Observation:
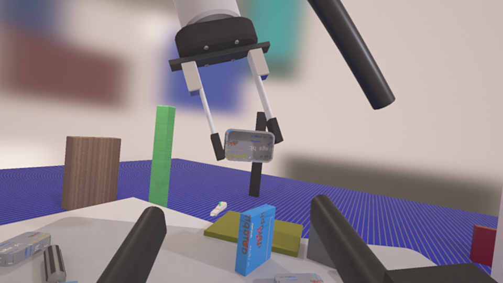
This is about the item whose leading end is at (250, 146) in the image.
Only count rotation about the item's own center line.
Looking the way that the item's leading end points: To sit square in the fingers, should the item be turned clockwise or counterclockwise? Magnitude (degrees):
Clockwise, 20°
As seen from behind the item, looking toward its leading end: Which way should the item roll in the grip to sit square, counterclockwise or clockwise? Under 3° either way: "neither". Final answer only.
Clockwise
